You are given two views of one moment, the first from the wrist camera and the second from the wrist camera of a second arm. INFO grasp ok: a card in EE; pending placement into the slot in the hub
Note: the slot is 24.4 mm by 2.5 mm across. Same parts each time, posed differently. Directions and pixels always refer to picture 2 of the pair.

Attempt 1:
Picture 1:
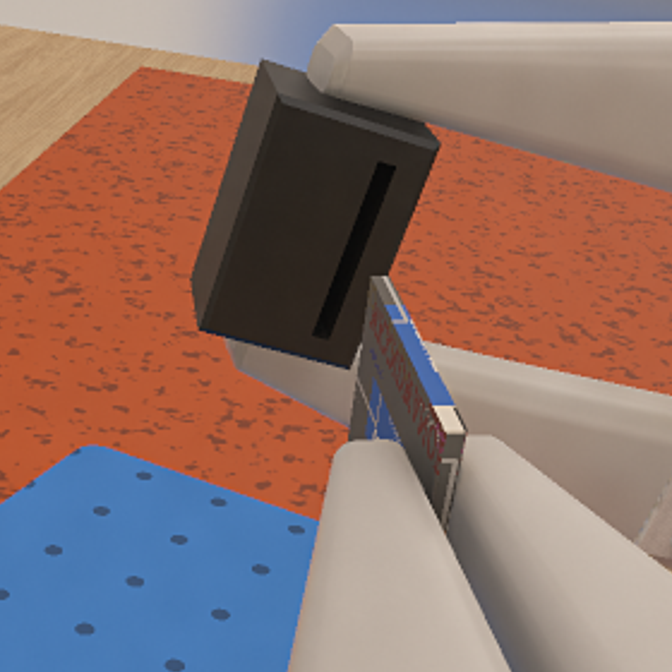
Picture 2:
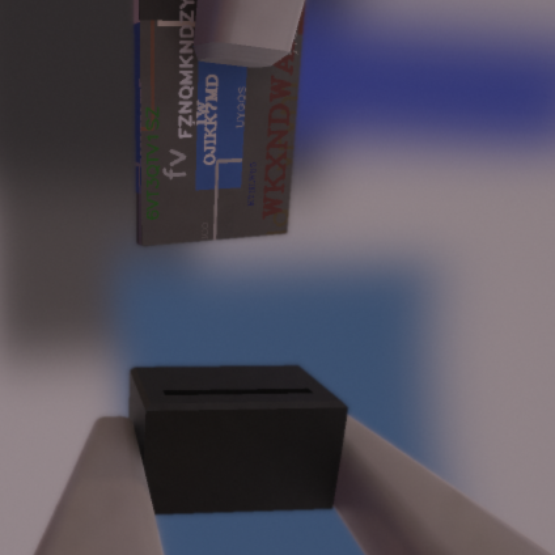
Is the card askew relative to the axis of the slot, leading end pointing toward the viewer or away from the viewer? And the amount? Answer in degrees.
3.0° away

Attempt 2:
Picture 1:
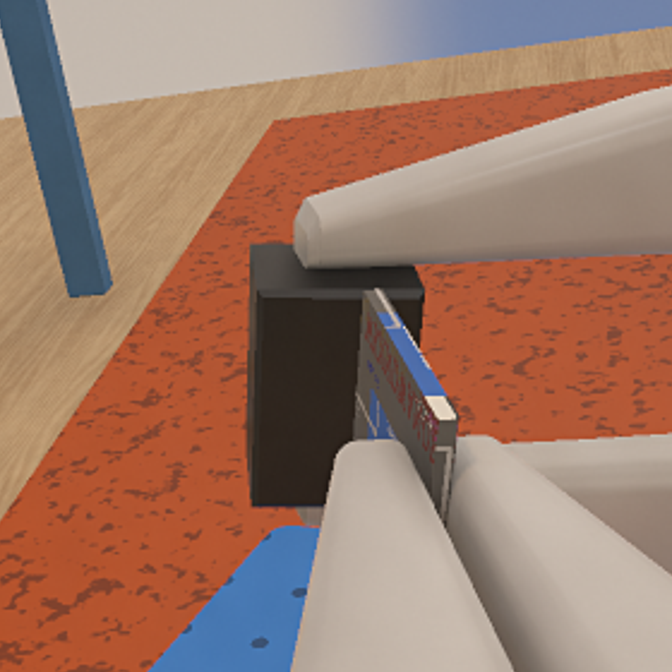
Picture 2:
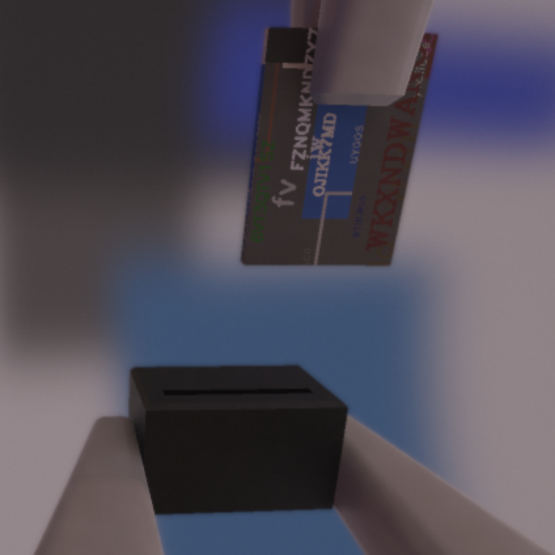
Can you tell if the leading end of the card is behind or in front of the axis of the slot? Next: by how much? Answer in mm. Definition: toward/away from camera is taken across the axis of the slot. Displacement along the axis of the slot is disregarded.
7.9 mm behind
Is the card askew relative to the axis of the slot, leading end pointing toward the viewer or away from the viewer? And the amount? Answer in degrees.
4.4° away

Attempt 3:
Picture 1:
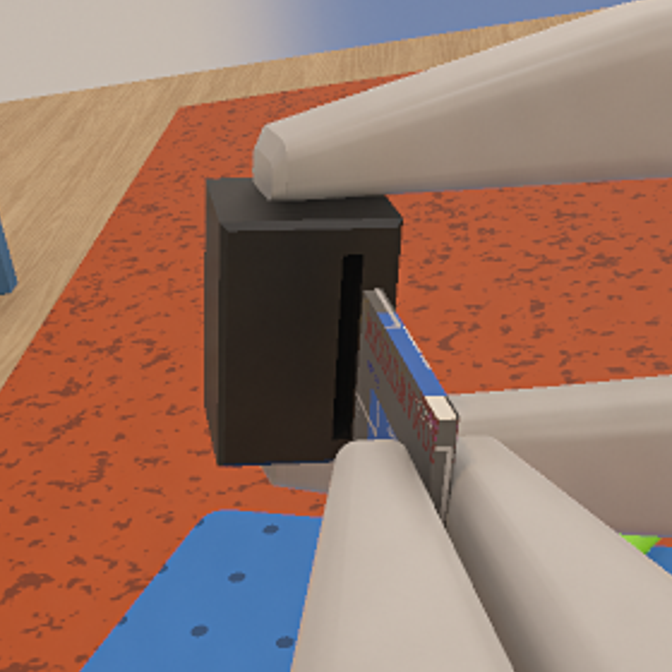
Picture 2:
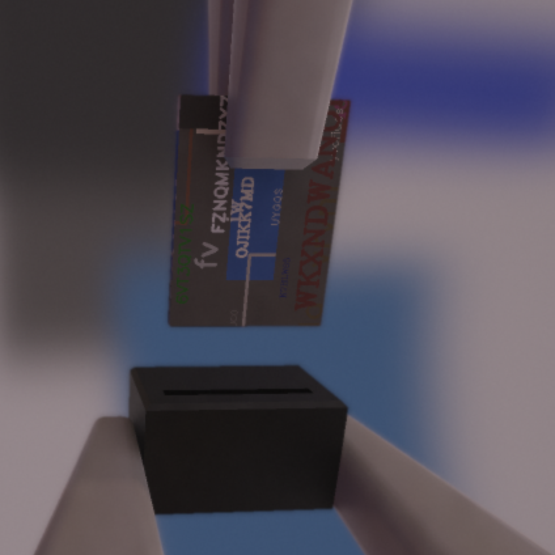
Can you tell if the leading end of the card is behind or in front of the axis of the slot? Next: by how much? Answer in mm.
0.0 mm
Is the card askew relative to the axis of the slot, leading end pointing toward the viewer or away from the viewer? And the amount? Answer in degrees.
0.0°

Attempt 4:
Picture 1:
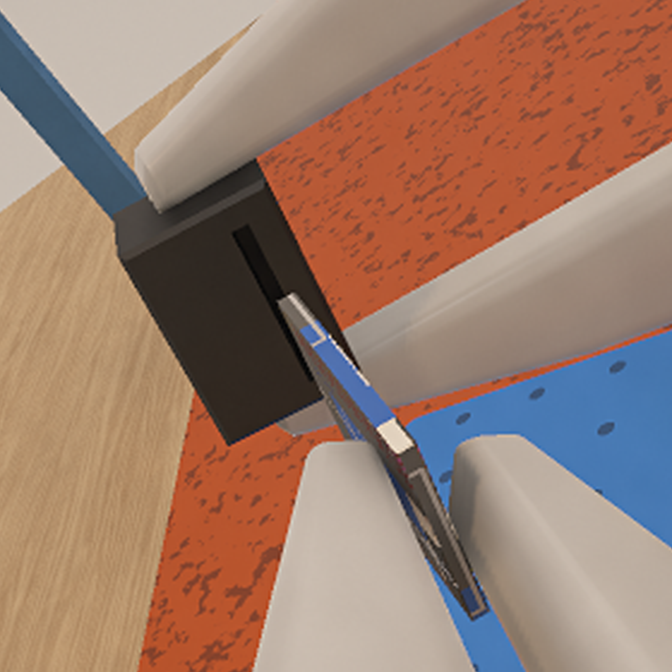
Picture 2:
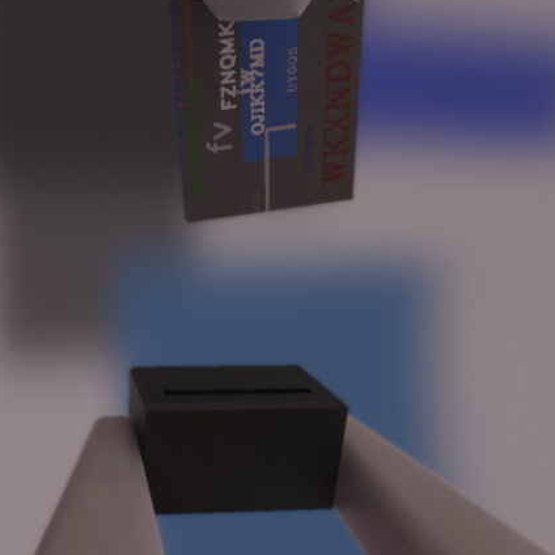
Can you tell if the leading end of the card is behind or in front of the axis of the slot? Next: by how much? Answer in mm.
1.3 mm in front
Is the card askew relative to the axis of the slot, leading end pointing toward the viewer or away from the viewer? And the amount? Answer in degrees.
10.0° away
